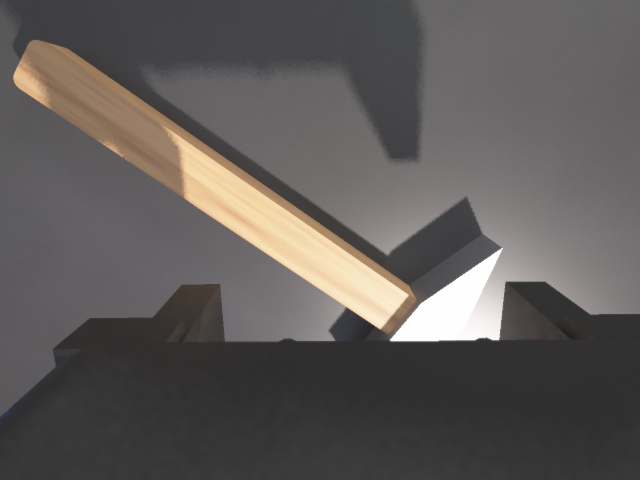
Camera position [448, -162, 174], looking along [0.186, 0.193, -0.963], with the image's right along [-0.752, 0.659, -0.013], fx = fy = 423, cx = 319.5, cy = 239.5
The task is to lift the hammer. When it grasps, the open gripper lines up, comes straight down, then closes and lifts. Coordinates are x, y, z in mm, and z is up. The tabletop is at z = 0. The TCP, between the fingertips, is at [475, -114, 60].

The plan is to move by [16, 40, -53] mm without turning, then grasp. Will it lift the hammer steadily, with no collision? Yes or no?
Yes

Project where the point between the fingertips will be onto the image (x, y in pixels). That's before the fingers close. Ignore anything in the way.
[380, 344]

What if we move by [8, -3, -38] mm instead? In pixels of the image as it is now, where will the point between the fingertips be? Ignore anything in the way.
[332, 275]

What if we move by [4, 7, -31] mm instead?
[359, 295]

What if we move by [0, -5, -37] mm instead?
[344, 260]

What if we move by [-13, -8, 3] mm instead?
[380, 269]

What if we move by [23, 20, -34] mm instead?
[342, 343]

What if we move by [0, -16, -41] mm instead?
[326, 237]
